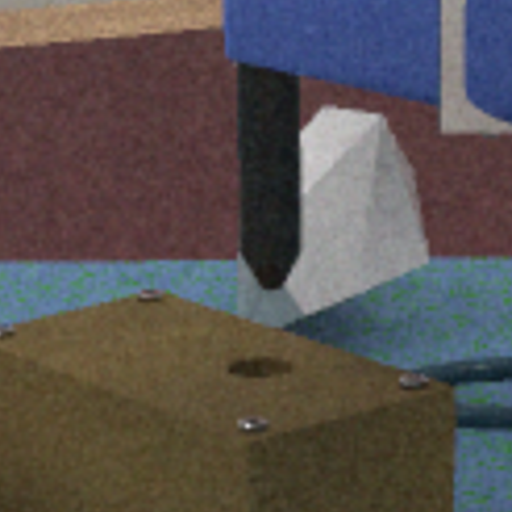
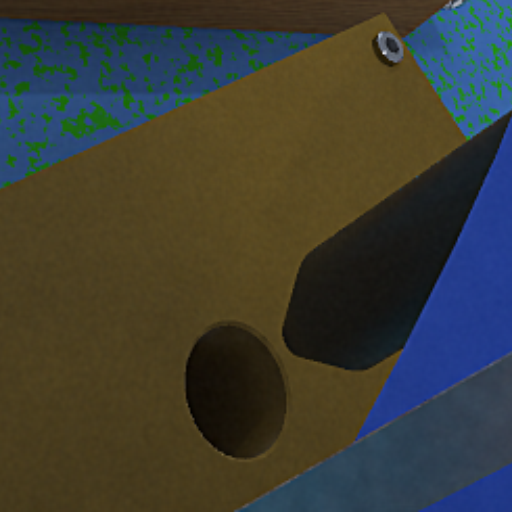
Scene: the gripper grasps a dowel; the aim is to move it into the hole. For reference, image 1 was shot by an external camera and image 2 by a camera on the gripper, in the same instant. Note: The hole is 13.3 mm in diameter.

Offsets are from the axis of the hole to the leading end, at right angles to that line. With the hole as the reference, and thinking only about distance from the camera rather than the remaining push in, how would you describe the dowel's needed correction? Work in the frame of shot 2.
Further from the camera
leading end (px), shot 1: [271, 287]
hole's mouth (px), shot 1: [261, 366]
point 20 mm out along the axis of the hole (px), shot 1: [259, 265]
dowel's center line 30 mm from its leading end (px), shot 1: [269, 129]
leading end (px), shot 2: [298, 335]
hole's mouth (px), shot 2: [239, 388]
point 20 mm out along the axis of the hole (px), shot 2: [359, 310]
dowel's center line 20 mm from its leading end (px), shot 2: [437, 244]
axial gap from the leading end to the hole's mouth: 17.0 mm
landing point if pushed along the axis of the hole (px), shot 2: [195, 403]
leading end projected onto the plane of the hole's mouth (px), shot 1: [273, 374]
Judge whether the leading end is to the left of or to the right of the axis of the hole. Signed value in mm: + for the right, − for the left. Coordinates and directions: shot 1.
+2.2
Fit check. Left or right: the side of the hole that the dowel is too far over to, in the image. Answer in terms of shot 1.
Right
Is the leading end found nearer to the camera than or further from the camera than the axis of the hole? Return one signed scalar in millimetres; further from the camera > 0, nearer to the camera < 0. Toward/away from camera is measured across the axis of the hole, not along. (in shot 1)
-5.6
